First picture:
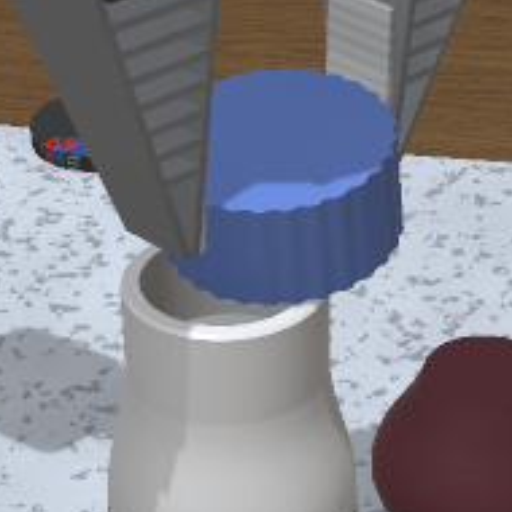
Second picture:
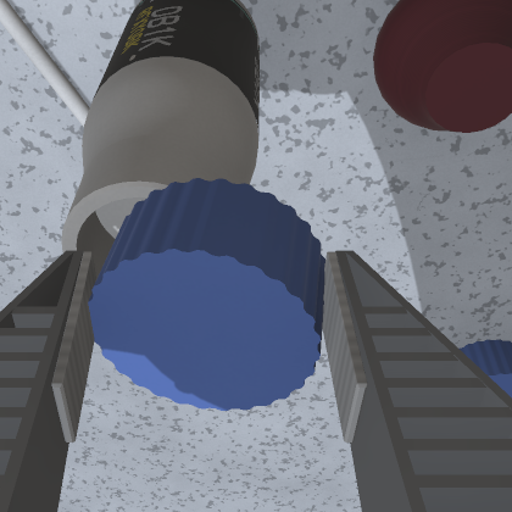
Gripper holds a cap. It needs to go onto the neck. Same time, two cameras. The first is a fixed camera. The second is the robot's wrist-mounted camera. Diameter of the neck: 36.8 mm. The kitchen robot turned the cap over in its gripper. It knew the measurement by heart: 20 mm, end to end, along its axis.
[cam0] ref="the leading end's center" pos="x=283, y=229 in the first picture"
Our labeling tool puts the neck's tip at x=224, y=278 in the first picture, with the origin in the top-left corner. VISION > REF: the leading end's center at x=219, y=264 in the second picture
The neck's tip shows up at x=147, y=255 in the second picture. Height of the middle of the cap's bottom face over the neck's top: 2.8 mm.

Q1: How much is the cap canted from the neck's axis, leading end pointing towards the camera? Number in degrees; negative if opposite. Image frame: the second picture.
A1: 2
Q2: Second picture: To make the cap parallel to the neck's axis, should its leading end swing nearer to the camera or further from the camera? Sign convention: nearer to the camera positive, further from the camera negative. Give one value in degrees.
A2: -2
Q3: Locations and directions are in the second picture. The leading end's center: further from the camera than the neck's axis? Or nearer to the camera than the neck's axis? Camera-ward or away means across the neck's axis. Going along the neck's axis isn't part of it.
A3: Nearer
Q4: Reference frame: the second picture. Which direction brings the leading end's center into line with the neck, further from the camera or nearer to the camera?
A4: Further
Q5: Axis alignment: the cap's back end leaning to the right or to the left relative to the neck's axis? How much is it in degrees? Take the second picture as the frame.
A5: Left, 7°
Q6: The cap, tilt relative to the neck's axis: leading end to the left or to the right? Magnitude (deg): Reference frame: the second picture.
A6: Right, 7°
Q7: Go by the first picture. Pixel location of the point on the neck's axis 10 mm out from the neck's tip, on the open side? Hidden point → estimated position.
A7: x=223, y=229
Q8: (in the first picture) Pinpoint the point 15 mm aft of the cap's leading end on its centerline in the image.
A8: x=276, y=161
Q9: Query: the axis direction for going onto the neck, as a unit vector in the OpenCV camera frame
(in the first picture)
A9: [0.01, 0.84, 0.54]
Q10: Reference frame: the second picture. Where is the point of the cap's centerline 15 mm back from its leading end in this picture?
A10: x=206, y=318
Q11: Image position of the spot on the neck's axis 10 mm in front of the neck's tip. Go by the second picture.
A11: x=140, y=288
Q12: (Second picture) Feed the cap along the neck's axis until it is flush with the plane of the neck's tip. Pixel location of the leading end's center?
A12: x=220, y=256
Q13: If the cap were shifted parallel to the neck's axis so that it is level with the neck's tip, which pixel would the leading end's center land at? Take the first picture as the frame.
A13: x=283, y=242
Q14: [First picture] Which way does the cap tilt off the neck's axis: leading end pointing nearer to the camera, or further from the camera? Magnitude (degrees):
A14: Further, 6°
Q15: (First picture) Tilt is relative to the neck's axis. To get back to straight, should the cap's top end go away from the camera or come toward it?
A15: Away
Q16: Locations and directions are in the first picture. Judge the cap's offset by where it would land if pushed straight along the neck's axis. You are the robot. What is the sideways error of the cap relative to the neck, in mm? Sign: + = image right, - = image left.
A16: +11 mm
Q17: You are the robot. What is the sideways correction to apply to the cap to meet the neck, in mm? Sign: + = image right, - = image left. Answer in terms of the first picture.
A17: -11 mm
